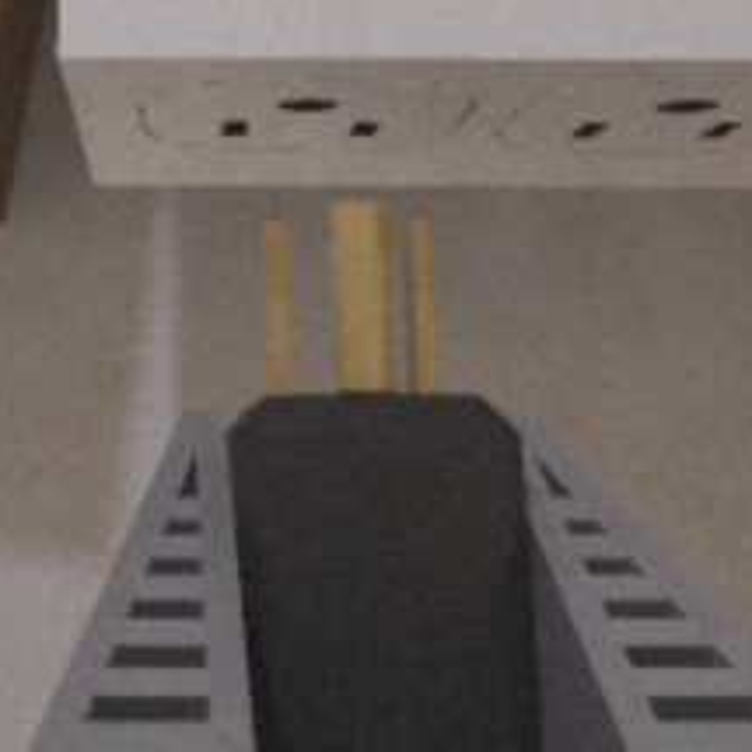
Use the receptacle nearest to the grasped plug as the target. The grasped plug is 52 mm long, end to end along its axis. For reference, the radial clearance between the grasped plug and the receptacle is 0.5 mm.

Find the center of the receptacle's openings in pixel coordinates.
(303, 118)
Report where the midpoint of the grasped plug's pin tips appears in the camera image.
(350, 211)
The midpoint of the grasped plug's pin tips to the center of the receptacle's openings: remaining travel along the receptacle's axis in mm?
10.2 mm
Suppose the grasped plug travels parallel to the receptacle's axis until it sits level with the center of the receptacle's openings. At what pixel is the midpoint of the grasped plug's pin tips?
(346, 98)
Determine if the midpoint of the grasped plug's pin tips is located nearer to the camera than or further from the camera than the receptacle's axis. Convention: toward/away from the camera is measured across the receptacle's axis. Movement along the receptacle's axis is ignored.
nearer
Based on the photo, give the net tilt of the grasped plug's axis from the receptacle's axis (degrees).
0.8
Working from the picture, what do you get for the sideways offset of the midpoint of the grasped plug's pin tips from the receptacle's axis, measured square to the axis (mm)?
9.7
